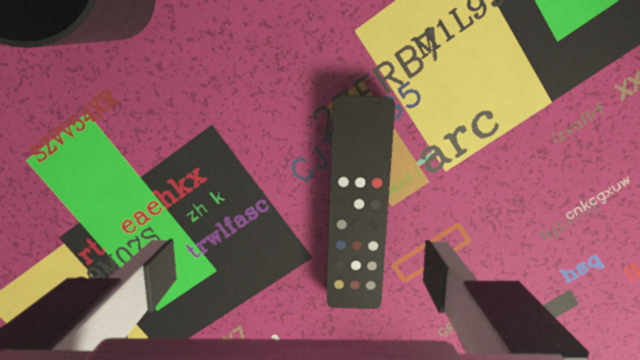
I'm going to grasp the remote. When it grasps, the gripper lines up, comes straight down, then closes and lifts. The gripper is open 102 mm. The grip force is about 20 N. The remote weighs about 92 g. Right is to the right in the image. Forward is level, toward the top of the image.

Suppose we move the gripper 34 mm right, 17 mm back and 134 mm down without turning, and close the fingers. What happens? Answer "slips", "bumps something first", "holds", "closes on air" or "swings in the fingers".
holds

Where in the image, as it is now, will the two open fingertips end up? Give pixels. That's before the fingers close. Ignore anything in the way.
[288, 205] and [425, 205]
